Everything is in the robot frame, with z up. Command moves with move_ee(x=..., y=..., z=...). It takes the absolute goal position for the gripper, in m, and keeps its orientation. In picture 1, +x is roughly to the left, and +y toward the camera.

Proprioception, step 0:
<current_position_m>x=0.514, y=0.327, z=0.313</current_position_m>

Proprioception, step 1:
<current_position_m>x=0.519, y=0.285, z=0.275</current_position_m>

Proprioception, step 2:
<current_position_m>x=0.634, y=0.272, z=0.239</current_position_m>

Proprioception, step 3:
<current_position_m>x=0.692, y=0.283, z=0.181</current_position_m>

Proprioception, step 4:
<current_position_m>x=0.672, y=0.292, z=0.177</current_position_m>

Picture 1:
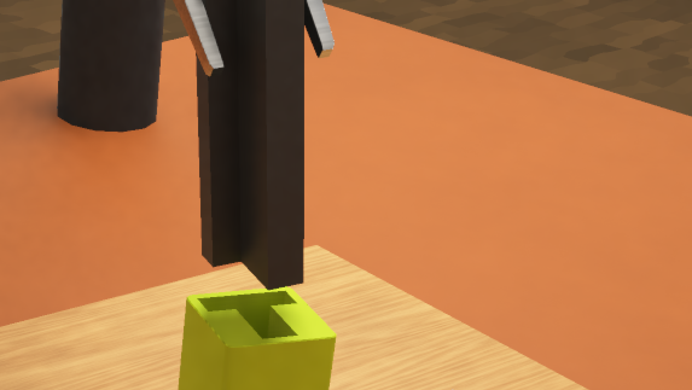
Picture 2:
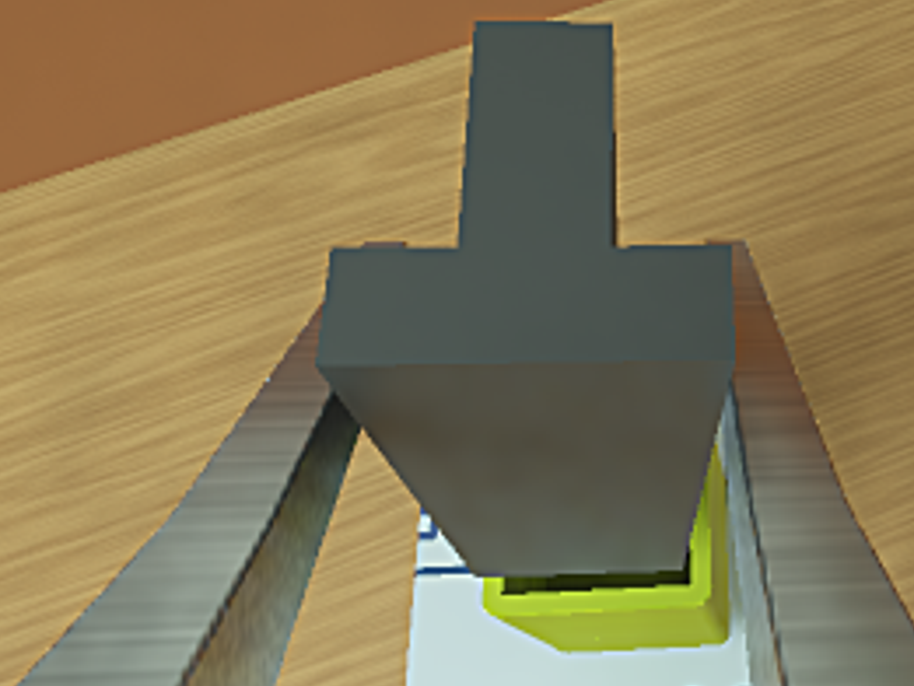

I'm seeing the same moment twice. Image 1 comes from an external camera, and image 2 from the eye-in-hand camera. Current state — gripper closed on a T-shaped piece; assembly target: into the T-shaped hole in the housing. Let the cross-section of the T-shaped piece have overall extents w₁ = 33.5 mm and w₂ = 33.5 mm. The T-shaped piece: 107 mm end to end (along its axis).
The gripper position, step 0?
x=0.514, y=0.327, z=0.313
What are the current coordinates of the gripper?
x=0.672, y=0.292, z=0.177
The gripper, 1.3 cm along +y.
move_ee(x=0.672, y=0.305, z=0.177)
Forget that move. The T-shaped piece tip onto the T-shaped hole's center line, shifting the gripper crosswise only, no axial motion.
move_ee(x=0.672, y=0.292, z=0.177)
